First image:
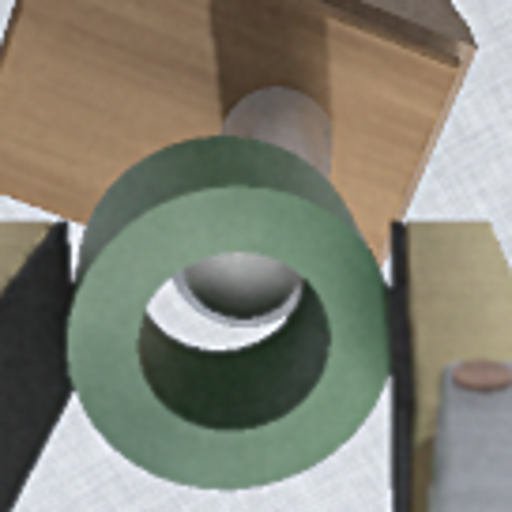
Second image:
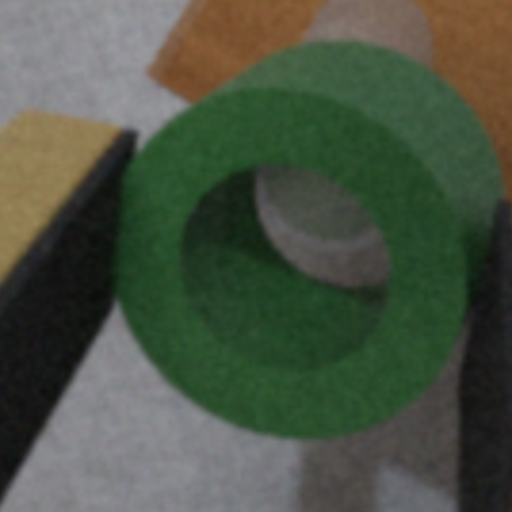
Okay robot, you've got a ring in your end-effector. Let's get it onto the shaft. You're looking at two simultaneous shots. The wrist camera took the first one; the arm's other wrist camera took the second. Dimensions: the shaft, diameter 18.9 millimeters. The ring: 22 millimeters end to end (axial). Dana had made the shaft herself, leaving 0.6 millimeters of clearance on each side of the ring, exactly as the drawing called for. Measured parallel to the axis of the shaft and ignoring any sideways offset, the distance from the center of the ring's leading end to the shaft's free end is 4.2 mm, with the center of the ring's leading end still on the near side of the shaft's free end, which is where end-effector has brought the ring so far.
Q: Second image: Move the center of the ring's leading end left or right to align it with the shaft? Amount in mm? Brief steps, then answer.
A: Leading end at [346, 197], shaft at [333, 177]
Gap along the axis ≈ 4.2 mm
Pushed straight on, it lands at [349, 184]
Its miss has a component of 17.6 px right
Scale that way ≈ 9.22 px/mm
Offset = 17.6 / 9.22 = 1.9 mm
=> 1.9 mm left

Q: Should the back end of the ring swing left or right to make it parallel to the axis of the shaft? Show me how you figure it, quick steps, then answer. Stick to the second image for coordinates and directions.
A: Leading end at [346, 197]
20 mm back along its center line: [290, 262]
If it were straight, that would be at [328, 269]
The difference has a component of 39.3 px left
At about 10.81 px/mm, that's 39.3 / 10.81 = 3.6 mm
Its back end leans asin(3.6 / 20) = 10° that way, so its leading end points right
=> Right
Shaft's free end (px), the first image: [241, 264]
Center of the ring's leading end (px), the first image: [221, 272]
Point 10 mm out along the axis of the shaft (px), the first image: [232, 293]
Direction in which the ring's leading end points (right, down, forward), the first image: [-0.18, -0.28, 0.94]
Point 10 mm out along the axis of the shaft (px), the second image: [324, 208]
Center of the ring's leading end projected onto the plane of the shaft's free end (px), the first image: [225, 260]

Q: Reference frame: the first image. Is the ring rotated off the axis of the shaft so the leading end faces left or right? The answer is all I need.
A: Left
